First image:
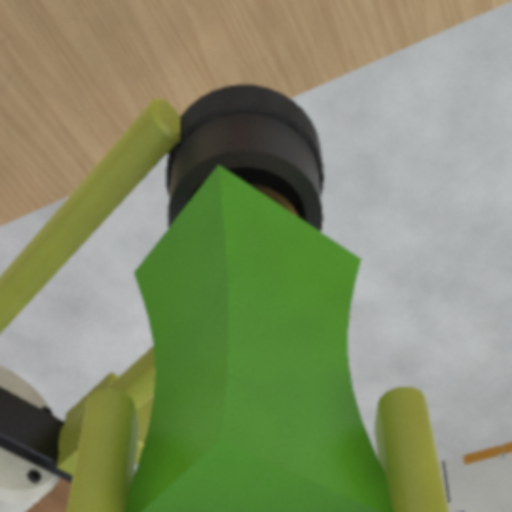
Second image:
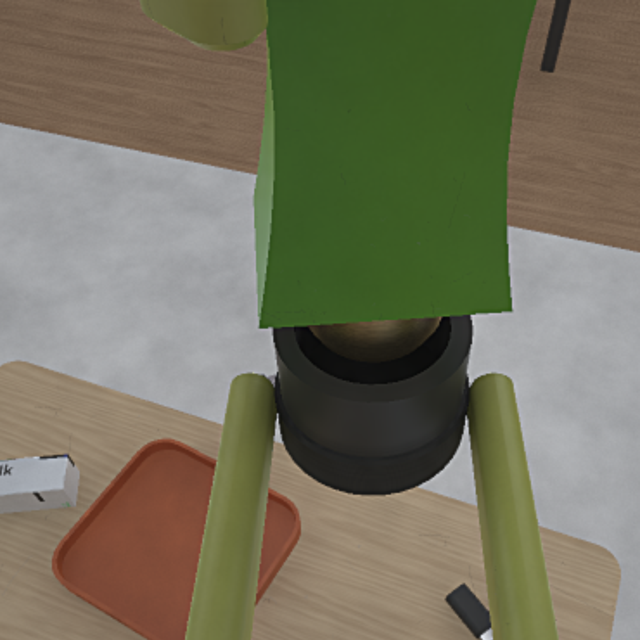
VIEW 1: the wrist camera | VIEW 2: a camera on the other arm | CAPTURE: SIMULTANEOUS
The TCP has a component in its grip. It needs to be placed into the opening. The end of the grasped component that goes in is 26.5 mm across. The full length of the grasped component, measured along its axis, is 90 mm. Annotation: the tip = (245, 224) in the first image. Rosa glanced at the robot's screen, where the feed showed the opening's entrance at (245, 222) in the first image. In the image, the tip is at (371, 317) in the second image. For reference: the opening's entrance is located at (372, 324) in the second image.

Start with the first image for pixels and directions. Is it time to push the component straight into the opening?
Yes. It's lined up and straight, so push it straight in.
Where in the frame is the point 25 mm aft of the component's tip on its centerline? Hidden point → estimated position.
(248, 290)
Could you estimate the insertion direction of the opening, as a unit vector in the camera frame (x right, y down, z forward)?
[-0.01, -0.76, 0.65]
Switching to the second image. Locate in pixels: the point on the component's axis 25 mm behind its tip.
(376, 207)
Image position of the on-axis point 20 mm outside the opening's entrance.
(373, 240)
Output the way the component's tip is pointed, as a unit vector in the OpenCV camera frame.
[-0.03, 0.61, 0.79]
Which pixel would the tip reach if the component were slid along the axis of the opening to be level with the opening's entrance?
(371, 323)
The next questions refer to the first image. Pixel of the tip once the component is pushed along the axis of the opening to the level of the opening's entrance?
(245, 221)
